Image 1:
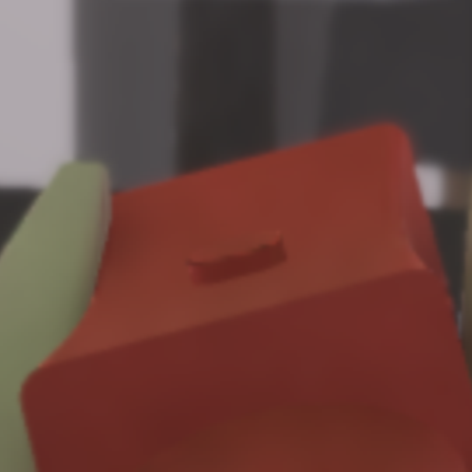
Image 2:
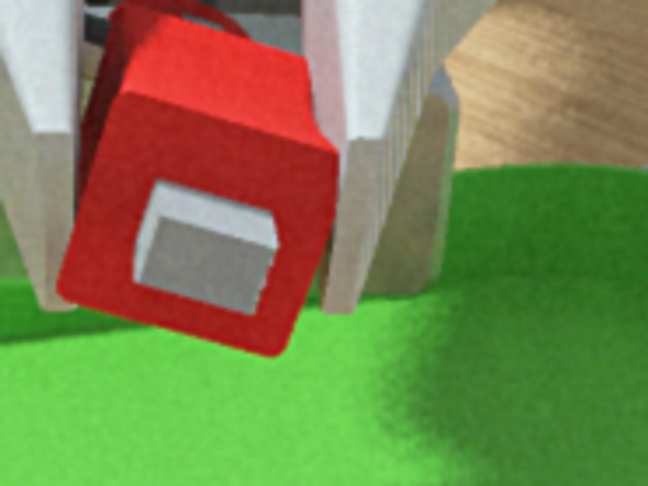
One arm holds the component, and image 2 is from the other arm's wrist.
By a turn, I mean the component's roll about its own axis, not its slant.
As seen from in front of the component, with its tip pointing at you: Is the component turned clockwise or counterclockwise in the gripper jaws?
clockwise

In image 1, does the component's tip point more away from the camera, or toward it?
away
